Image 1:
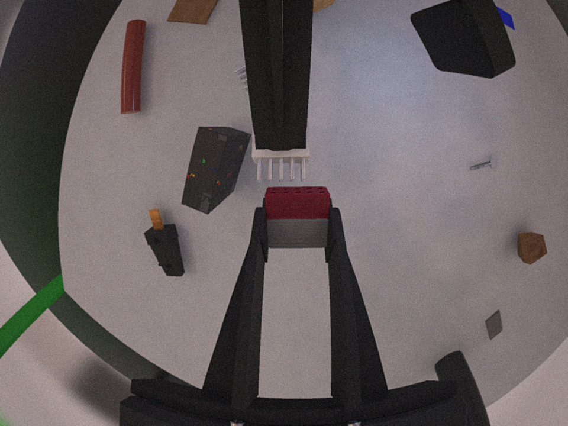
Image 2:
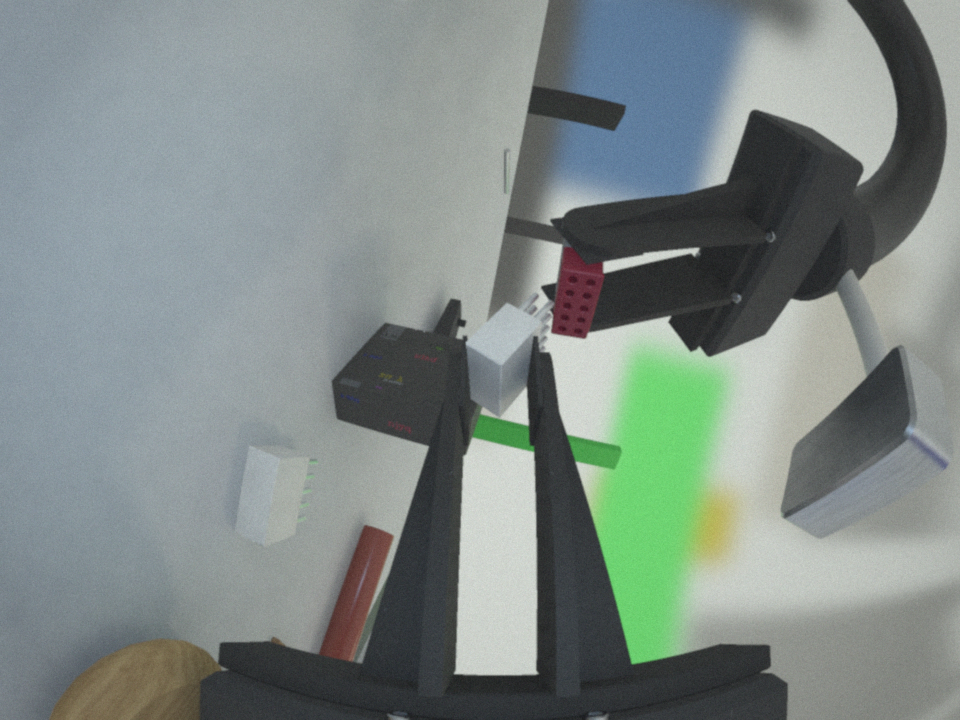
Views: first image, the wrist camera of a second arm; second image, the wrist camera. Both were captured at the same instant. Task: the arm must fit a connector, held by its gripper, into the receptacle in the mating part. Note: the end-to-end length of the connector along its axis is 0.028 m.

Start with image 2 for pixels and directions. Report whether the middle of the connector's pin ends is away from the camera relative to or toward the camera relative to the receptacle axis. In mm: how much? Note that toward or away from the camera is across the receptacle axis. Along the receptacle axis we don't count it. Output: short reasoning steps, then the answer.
Image 2: leading end at [540, 323], receptacle at [575, 307]
Image 1: leading end at [281, 180], receptacle at [297, 190]
Let g be the gap along the axis, d the offset away from image 2's camera, and s the offset to the right in image 2
s ≈ -10.0 mm
In image 2 it looks 5.4 mm out along the axis: 0.7 g + 0.72 d + 0.05 s = 5.4
In image 1 it looks 4.4 mm out along the axis: 0.96 g - 0.03 d - 0.29 s = 4.4
Solving: g = 1.8 mm, d = 6.5 mm
Answer: away, 6.5 mm

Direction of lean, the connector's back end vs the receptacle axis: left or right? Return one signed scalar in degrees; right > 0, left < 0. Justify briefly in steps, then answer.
Leading end at [540, 323]
20 mm back along its center line: [501, 365]
If it were straight, that would be at [531, 376]
The difference has a component of 32.3 px left
At about 3.63 px/mm, that's 32.3 / 3.63 = 8.9 mm
Its back end leans asin(8.9 / 20) = 26° that way, so its leading end points right
Answer: -26

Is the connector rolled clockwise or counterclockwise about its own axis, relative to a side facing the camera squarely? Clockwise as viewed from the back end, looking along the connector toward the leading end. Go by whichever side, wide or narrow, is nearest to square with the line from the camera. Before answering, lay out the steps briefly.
Across its leading end, its midline runs from [530, 317] to [549, 328]
Square to the camera, that would run from [531, 315] to [548, 330]
So it's rolled about 22° counterclockwise
Answer: counterclockwise
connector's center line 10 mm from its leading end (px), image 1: [281, 160]
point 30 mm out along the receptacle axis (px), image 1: [296, 119]
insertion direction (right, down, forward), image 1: [0.02, 0.91, 0.41]
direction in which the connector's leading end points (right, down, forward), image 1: [0.01, 1.00, -0.04]
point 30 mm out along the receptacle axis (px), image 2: [568, 393]
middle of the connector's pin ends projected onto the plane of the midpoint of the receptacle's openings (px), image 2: [540, 318]
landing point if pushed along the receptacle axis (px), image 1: [281, 184]
